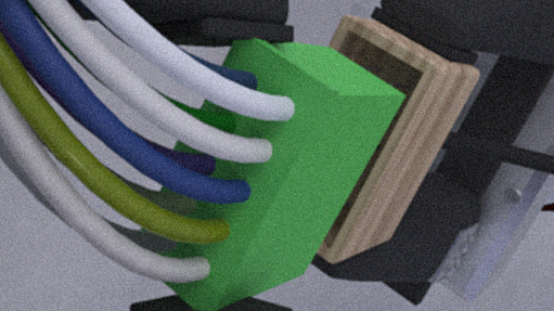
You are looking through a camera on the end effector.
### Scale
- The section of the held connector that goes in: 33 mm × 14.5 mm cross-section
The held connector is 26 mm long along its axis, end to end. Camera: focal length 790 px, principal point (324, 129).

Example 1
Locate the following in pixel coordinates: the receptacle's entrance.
(339, 140)

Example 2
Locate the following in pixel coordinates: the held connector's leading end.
(317, 162)

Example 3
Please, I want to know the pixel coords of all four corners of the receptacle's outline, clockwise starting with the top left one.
(348, 29), (423, 72), (330, 249), (262, 201)

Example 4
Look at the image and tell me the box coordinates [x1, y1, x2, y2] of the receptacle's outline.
[262, 29, 423, 249]

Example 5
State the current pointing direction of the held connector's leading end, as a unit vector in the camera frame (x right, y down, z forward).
[0.44, -0.04, 0.90]

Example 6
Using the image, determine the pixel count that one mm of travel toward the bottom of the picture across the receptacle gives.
6.1

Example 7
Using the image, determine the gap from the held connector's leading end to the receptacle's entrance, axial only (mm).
8 mm

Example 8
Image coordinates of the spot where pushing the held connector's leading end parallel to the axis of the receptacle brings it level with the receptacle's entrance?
(338, 158)

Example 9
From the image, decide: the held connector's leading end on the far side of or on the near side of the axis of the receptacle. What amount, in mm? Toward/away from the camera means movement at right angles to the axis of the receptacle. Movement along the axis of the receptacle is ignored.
far side, 1 mm

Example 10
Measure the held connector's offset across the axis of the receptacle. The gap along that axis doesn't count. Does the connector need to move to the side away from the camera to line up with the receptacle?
No

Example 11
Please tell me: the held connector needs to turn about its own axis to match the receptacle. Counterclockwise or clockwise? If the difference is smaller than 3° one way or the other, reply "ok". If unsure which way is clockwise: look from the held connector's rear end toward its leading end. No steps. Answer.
ok

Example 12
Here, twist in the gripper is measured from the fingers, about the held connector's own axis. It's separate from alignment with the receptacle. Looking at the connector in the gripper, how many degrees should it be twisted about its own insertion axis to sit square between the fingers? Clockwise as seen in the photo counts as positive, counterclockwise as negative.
-30.7°

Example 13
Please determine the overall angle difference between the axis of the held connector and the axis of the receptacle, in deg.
0.0°
